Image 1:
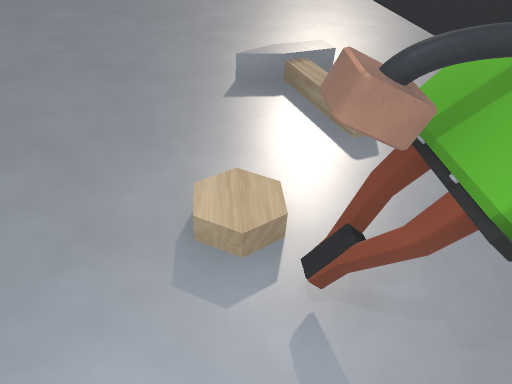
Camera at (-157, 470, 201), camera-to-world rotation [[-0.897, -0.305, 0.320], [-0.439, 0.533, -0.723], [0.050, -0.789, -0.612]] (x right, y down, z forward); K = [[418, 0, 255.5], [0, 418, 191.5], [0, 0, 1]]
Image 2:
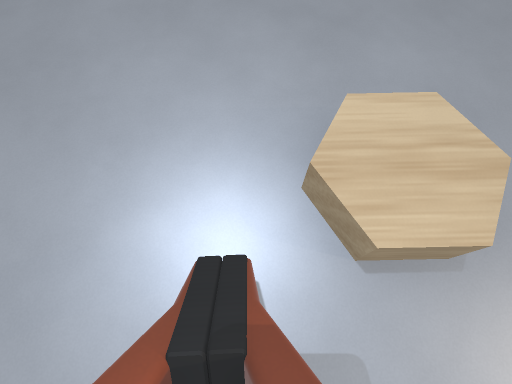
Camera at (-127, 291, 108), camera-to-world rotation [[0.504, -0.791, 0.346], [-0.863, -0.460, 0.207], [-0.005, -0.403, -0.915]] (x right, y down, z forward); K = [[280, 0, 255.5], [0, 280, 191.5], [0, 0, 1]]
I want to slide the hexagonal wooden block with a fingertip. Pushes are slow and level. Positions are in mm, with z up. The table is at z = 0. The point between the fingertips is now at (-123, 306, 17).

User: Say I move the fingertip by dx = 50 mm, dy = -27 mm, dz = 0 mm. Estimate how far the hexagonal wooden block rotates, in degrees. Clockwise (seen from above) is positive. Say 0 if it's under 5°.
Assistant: 0

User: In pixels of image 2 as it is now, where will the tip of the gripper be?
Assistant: (363, 191)

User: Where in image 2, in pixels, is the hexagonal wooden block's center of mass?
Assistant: (396, 174)
